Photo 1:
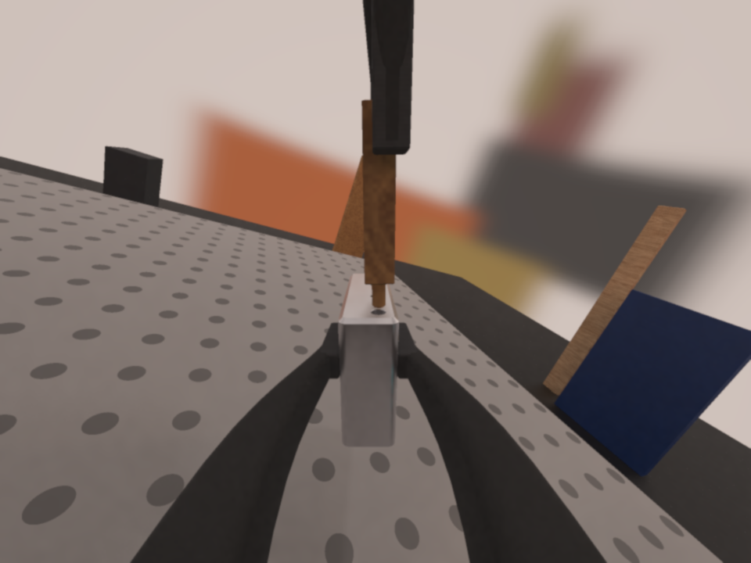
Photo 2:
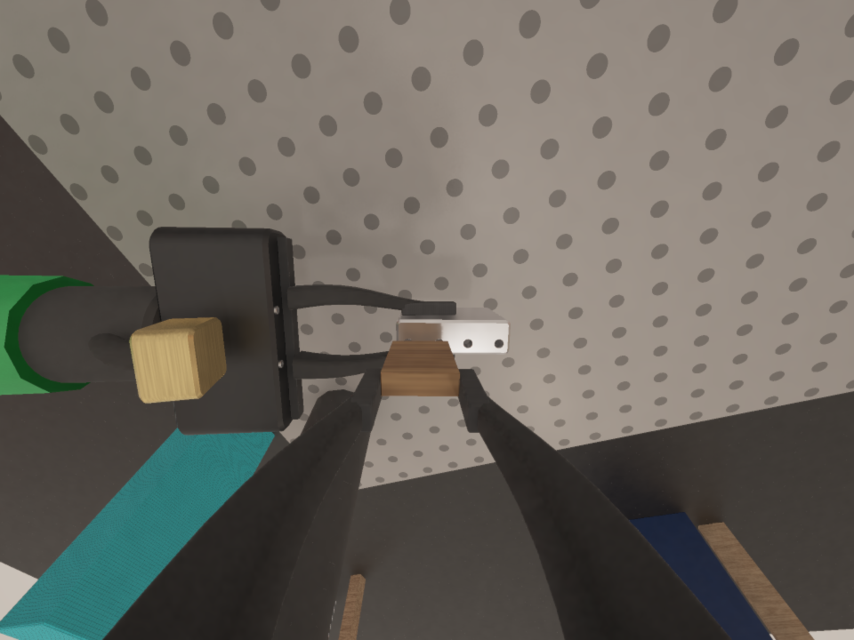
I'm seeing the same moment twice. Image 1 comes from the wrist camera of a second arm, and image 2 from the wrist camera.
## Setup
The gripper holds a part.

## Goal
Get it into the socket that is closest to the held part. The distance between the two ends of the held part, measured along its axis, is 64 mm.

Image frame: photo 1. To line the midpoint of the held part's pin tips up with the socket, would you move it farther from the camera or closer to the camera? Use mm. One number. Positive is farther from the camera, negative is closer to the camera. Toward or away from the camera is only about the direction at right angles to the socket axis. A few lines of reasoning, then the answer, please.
Photo 1: tip at (377, 297), socket at (377, 303)
Photo 2: tip at (420, 344), socket at (423, 343)
Let g be the gap along the axis, d the offset away from photo 1's camera, and s the offset to the right in photo 1
s ≈ 0.1 mm
In photo 1 it looks 2.2 mm out along the axis: 0.94 g + 0.34 d = 2.2
In photo 2 it looks -1.9 mm across the axis (right is positive): 1.0 d - 0.09 s = -1.9
Solving: g = 3.0 mm, d = -1.9 mm
So: 1.9

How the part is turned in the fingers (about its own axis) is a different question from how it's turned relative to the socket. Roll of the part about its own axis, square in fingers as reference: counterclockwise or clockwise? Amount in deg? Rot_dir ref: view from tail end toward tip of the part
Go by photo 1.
0 degrees

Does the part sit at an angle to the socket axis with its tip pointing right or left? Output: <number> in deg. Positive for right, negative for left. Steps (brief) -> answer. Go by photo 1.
Tip at (377, 297)
50 mm back along its center line: (377, 162)
If it were straight, that would be at (379, 162)
The difference has a component of 1.7 px left
At about 2.85 px/mm, that's 1.7 / 2.85 = 0.6 mm
Its tail end leans asin(0.6 / 50) = 1° that way, so its tip points right
So: 1

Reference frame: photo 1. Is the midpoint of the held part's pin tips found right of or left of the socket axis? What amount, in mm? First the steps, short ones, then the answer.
Tip at (377, 297), socket at (377, 303)
Gap along the axis ≈ 3.0 mm
Pushed straight in, it lands at (377, 304)
Its miss has a component of 0.3 px right
Scale that way ≈ 2.46 px/mm
Offset = 0.3 / 2.46 = 0.1 mm
So: 0.1 mm right
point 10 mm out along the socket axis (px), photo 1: (377, 279)
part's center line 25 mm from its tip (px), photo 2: (420, 356)
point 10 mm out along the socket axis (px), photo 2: (423, 347)
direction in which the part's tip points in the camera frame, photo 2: [0.01, -0.17, 0.99]
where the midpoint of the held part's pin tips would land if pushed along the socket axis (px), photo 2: (420, 343)

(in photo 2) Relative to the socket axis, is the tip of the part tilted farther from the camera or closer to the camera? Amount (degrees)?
1 degree farther
